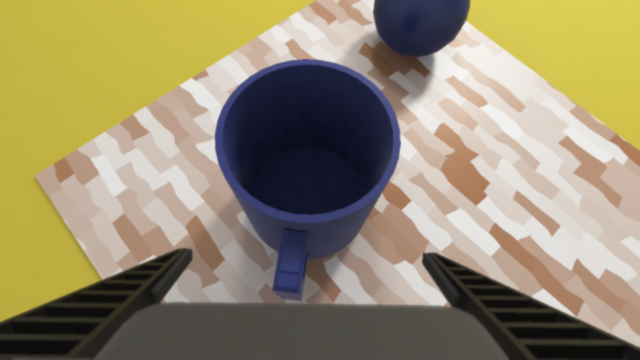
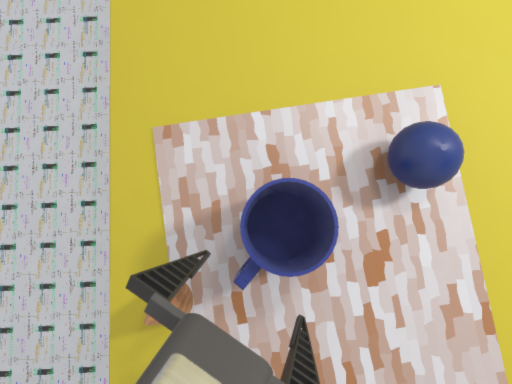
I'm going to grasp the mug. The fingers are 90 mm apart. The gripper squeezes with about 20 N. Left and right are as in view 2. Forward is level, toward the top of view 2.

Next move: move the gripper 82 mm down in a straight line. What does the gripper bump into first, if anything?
Nothing
